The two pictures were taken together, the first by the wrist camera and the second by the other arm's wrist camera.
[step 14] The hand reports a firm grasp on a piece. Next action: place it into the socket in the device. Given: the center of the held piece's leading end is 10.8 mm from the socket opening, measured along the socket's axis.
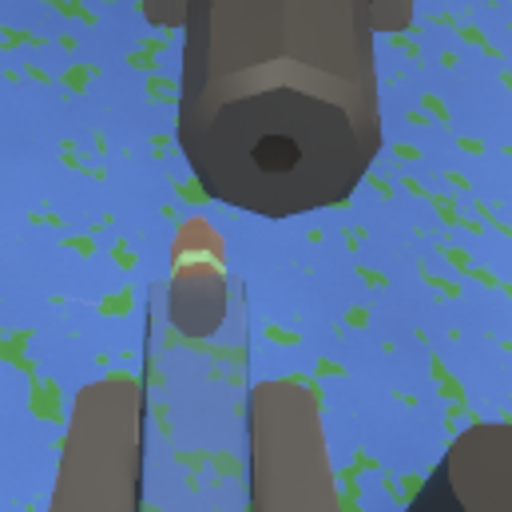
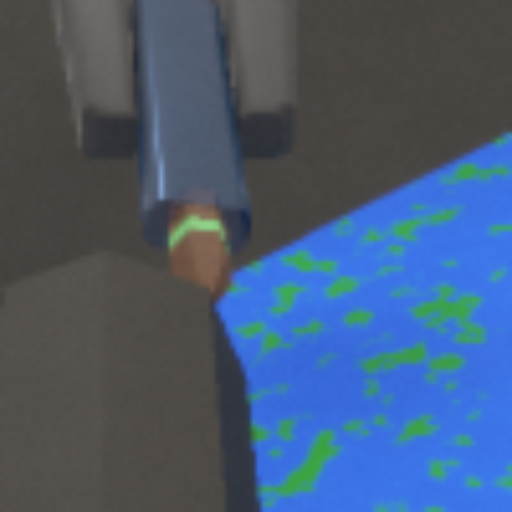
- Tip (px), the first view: [198, 225]
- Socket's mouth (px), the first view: [276, 154]
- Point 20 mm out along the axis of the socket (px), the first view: [277, 287]
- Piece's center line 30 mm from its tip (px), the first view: [195, 441]
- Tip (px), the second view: [205, 300]
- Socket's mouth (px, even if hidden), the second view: [110, 362]
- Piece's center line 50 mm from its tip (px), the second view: [175, 27]
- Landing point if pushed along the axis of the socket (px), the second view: [210, 369]
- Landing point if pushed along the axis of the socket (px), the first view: [201, 156]
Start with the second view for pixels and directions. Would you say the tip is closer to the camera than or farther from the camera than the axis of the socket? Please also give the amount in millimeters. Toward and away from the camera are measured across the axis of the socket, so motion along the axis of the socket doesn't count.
Farther, 0.9 mm
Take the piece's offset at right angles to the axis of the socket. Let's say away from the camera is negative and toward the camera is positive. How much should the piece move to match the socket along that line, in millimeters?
+0.9 mm
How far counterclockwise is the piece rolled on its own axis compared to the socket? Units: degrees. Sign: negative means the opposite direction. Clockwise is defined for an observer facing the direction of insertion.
7.9
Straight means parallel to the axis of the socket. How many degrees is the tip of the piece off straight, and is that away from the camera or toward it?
4.8°, away from the camera
